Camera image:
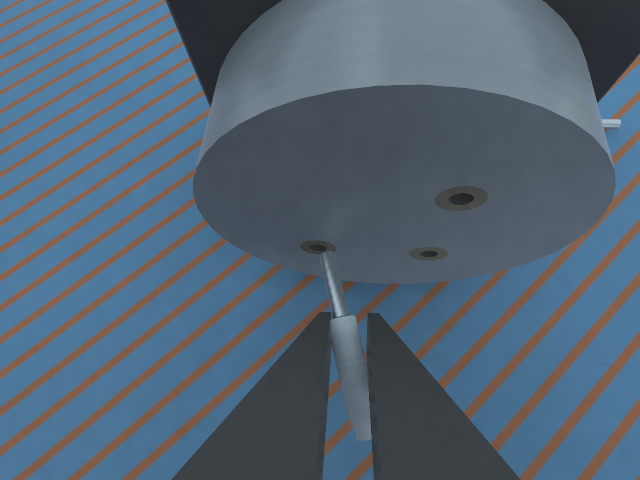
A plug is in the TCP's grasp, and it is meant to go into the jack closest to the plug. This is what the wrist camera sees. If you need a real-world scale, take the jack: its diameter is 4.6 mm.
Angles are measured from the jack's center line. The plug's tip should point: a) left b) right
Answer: b
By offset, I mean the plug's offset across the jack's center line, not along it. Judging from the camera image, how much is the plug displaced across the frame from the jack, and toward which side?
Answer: 2 mm toward the right
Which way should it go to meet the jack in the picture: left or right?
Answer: Left
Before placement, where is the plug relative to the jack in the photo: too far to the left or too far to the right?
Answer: It's too far to the right.
